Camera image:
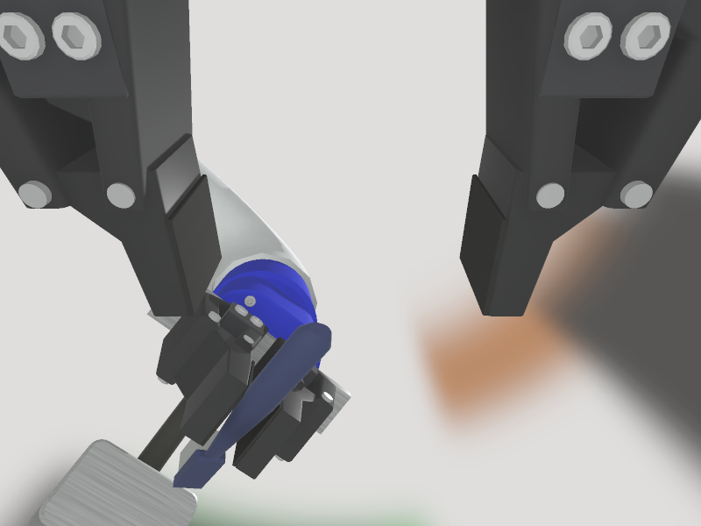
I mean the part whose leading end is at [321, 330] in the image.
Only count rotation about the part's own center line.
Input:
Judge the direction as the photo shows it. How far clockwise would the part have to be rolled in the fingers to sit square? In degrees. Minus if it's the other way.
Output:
24
